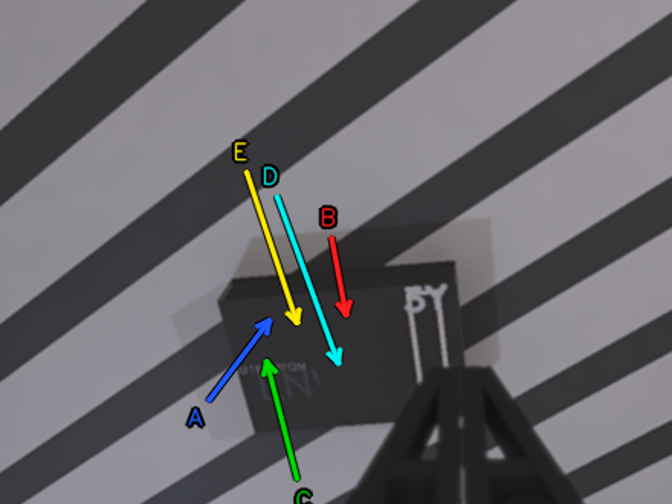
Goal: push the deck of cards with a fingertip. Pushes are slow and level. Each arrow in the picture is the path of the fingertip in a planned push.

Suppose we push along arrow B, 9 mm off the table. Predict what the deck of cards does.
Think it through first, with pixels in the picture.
The push goes from (331, 238) to (346, 314).
In the picture, it goes mostly down.
The center of mass is at (352, 348).
The push's line passes through the center of mass.
Pushing down, through the center of mass, slides it with almost no turn.
Answer: It slides along with almost no turn.
